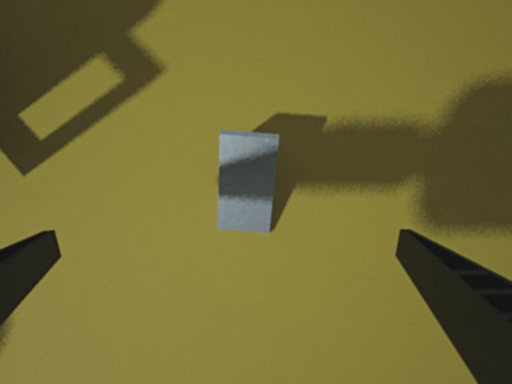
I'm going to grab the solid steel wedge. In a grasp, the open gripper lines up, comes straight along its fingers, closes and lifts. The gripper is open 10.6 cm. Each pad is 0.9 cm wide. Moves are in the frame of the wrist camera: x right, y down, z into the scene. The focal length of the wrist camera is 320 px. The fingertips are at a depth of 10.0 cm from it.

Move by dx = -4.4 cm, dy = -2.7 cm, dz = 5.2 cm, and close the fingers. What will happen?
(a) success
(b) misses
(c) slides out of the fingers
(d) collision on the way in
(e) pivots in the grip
d
